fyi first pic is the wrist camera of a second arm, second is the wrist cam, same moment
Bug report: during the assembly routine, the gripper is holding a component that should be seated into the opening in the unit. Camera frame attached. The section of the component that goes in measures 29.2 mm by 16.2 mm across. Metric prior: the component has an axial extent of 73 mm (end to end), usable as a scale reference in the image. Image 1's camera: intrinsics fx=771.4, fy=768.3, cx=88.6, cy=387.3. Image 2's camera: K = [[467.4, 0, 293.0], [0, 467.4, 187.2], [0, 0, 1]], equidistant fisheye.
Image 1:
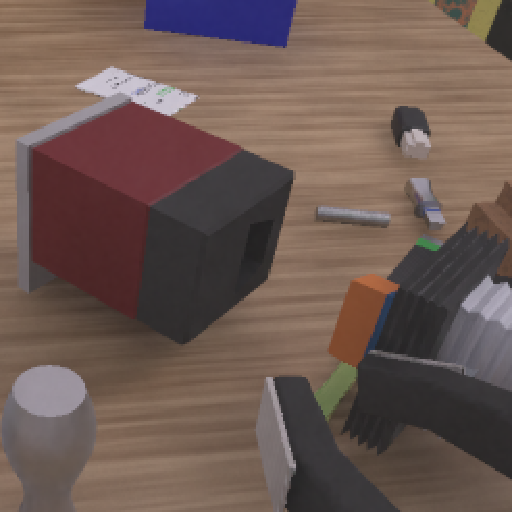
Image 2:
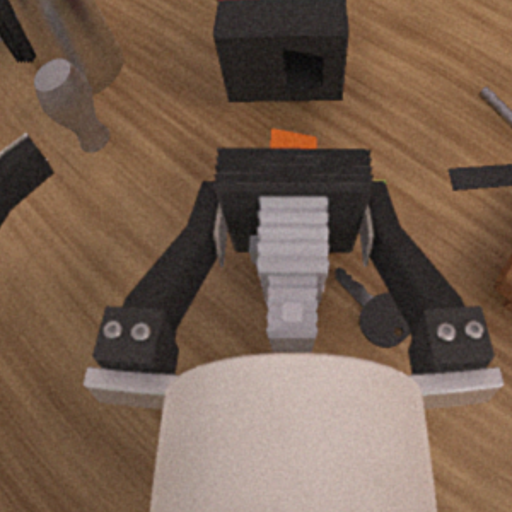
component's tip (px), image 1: (350, 306)
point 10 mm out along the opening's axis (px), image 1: (279, 264)
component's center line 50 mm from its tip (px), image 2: (292, 277)
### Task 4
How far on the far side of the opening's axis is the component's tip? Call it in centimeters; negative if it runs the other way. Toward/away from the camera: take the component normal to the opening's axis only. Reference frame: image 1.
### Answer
-0.3
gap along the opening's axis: 3.9 cm
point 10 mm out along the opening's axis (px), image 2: (303, 90)
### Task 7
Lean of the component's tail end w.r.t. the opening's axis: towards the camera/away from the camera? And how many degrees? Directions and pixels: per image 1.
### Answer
towards, 1.0°
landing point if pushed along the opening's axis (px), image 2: (294, 72)
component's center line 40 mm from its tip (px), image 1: (472, 363)
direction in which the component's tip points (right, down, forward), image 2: [0.01, -0.88, 0.47]
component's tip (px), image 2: (294, 149)
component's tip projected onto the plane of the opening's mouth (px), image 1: (248, 256)
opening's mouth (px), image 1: (255, 251)
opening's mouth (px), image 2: (303, 72)
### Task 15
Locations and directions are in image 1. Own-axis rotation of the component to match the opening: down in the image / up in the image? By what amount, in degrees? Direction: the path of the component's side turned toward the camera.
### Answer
down, 1.5°
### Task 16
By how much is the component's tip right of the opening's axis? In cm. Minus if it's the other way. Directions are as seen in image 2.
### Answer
-0.4
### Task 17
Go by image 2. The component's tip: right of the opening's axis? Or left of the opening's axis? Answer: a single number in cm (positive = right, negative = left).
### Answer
-0.4
